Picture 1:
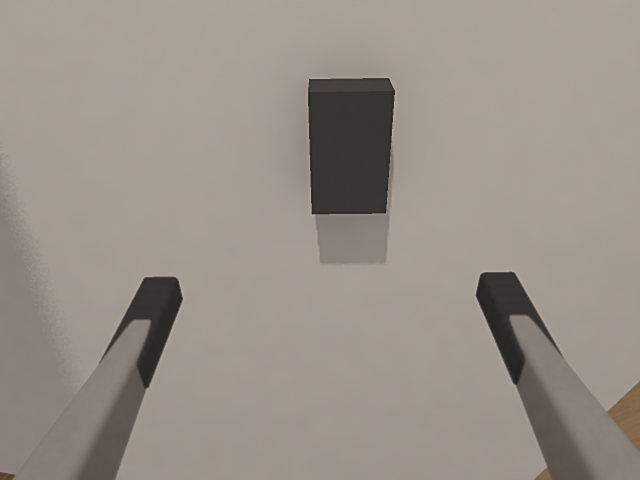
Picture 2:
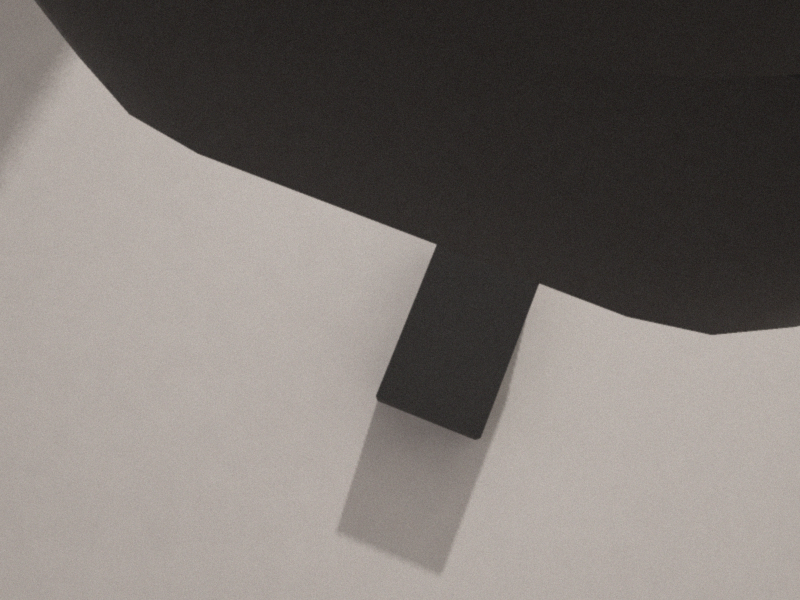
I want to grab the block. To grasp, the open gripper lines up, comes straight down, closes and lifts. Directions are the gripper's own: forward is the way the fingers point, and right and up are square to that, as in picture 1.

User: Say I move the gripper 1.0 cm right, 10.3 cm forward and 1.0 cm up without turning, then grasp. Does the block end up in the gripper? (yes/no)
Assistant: yes

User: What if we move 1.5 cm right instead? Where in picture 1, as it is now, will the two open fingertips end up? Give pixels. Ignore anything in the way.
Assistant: (247, 287) and (544, 283)

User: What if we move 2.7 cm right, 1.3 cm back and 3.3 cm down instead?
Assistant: (303, 430) and (581, 427)

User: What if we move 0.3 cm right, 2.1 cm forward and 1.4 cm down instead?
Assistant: (222, 279) and (458, 275)

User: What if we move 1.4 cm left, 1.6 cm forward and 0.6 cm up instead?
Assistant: (136, 231) and (404, 227)

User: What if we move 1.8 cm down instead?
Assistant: (195, 345) and (464, 342)
